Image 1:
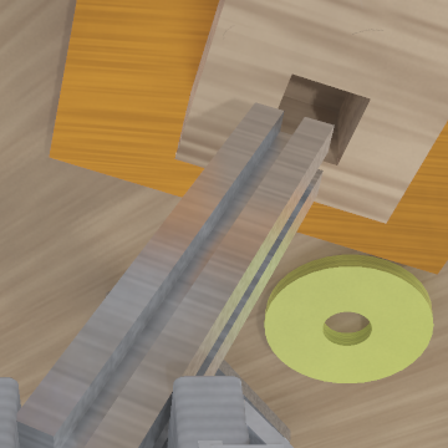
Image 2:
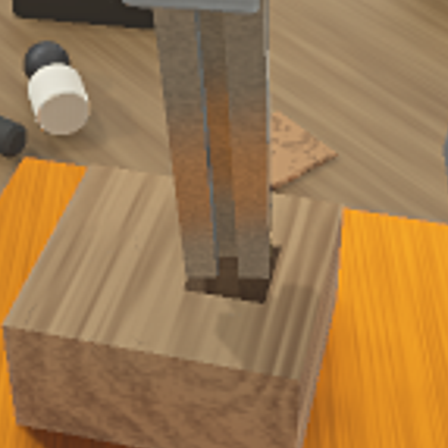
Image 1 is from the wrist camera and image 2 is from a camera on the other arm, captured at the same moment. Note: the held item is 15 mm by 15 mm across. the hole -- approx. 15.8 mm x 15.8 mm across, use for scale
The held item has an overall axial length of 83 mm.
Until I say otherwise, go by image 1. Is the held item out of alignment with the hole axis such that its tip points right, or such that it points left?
right

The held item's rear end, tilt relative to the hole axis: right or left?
left

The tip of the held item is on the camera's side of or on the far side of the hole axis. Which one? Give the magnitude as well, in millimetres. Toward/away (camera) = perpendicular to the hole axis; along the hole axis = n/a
camera's side, 1.1 mm

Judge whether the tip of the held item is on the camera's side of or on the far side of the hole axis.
camera's side

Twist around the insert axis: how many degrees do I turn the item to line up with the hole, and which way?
11°, clockwise

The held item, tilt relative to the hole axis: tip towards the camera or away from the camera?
away

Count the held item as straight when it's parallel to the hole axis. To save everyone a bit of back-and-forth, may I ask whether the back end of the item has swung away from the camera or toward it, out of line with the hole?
Toward
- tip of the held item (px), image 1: (287, 149)
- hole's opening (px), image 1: (315, 121)
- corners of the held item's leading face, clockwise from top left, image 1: (255, 102), (334, 125), (317, 195), (243, 172)
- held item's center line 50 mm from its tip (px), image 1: (178, 314)
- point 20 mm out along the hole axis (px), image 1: (312, 182)
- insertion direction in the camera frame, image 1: [0.15, -0.74, 0.66]
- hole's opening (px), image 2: (233, 267)
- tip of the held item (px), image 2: (229, 240)
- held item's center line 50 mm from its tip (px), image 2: (218, 69)
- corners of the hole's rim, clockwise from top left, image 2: (204, 233), (281, 246), (264, 304), (182, 289)
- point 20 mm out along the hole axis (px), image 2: (233, 187)
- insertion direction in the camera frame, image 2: [-0.03, 0.84, 0.54]
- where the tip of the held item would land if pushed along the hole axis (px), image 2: (229, 286)
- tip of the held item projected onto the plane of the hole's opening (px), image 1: (290, 116)
